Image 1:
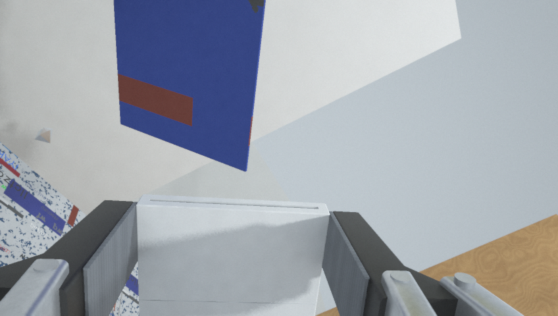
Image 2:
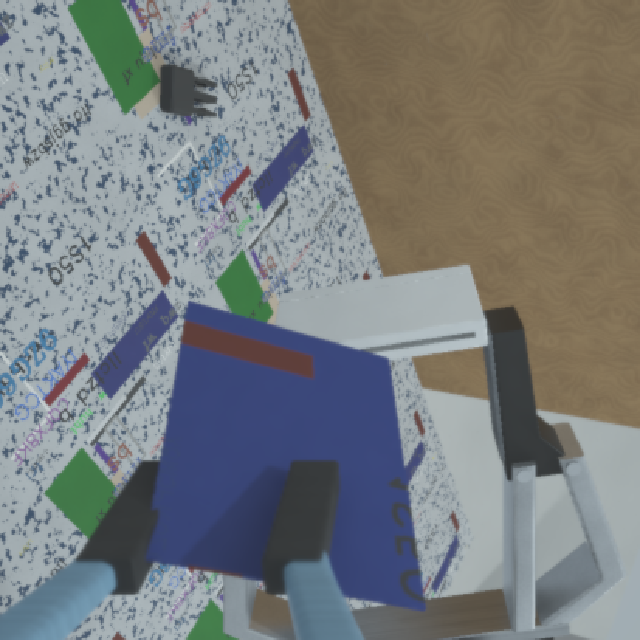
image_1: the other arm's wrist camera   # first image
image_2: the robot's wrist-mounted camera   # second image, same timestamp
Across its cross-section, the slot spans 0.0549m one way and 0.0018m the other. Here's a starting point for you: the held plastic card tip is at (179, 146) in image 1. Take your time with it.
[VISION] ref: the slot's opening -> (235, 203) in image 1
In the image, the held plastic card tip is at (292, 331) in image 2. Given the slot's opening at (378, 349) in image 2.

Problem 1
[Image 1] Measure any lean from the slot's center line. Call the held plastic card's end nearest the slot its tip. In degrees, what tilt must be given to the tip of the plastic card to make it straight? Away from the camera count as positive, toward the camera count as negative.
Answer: -9°
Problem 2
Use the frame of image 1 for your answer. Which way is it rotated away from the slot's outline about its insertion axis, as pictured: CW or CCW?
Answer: CW
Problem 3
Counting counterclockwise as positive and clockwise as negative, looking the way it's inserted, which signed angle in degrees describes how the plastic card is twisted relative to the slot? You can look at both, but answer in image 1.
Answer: -30°
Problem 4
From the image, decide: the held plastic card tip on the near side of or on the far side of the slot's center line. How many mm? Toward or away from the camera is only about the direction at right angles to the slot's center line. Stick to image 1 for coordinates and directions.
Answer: 17 mm to the far side
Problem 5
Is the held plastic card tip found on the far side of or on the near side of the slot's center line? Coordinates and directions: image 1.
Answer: far side
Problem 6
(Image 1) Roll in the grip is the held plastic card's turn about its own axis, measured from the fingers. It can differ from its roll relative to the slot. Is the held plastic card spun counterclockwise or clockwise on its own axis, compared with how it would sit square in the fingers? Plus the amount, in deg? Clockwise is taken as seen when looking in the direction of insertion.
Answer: 23° clockwise
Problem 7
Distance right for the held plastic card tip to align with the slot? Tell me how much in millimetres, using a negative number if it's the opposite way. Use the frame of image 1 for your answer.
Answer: 19
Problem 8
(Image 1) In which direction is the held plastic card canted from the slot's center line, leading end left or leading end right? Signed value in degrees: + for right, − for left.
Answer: -1
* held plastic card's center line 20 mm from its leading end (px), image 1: (180, 91)
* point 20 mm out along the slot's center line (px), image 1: (239, 145)
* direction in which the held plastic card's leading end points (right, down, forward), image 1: [-0.13, 0.88, 0.46]
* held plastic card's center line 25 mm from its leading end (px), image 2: (292, 388)
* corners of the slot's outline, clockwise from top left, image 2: (284, 360), (473, 331), (473, 337), (285, 366)
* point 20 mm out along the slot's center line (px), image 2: (380, 382)
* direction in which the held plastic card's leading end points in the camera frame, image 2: [-0.10, -0.66, 0.74]
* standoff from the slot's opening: 13 mm
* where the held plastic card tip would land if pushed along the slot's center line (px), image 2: (295, 310)
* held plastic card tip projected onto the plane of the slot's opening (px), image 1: (179, 182)
